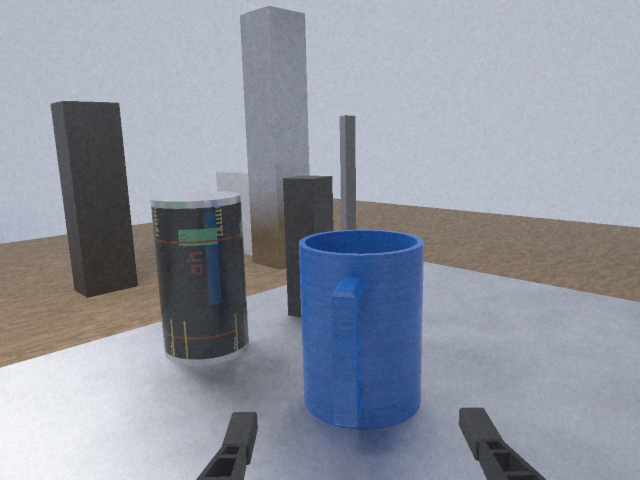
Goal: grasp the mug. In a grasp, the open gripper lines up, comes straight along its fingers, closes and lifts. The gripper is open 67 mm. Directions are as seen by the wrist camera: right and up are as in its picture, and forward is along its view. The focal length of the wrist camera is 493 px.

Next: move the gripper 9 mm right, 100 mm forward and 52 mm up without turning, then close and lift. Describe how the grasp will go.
It slips out as the fingers close.

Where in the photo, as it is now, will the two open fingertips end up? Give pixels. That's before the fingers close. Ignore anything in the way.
[297, 255] and [422, 252]

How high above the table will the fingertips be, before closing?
101 mm

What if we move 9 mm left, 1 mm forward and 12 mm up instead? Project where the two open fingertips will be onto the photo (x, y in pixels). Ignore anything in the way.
[231, 384] and [430, 380]

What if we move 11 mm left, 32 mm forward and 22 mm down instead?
[239, 447] and [407, 444]

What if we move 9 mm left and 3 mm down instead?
[231, 428] and [431, 424]

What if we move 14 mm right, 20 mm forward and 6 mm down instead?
[301, 416] and [480, 413]

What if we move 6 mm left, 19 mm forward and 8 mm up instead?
[247, 381] and [427, 378]

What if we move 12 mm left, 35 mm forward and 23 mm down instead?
[238, 446] and [403, 442]

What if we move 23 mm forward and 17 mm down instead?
[265, 442] and [441, 439]
